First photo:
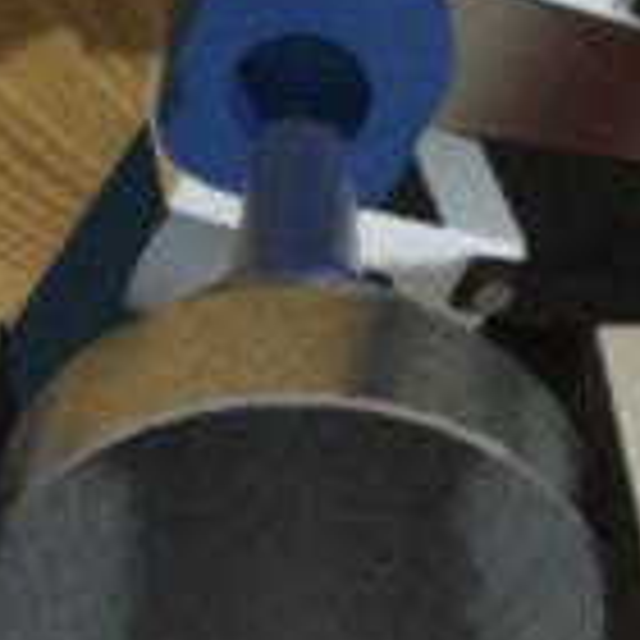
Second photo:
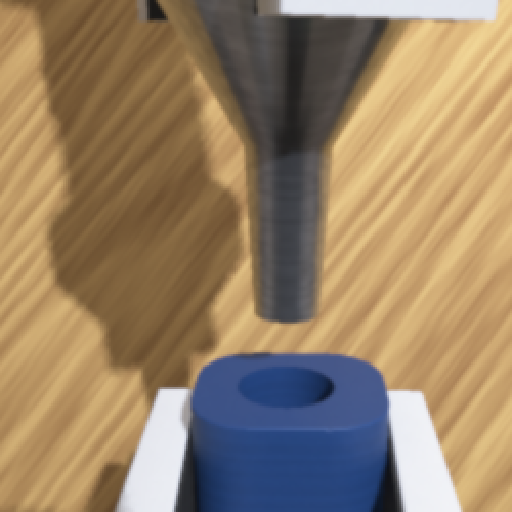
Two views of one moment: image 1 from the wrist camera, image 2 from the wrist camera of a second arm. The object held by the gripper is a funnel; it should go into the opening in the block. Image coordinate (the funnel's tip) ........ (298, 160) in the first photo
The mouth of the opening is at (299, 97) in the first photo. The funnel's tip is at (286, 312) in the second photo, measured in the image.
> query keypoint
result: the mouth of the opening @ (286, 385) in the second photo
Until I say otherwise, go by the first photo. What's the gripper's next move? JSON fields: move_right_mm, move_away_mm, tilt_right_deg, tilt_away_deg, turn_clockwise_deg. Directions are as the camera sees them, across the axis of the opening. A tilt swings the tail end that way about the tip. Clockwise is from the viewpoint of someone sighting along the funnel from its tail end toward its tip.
{"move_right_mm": 0.0, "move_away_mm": 0.0, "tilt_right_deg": 0, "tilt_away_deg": 0, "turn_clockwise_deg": 0}
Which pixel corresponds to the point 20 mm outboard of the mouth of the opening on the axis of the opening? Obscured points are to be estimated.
(298, 211)
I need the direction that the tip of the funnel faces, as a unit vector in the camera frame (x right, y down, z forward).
[0.00, -0.57, 0.82]
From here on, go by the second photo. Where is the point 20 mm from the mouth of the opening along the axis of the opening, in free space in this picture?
(287, 254)
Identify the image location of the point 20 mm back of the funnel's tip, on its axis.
(288, 168)
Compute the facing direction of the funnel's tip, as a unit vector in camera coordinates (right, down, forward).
[-0.02, 0.92, 0.39]
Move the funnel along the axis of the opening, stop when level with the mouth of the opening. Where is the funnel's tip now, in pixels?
(286, 385)
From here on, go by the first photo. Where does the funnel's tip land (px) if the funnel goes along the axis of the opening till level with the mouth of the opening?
(299, 97)
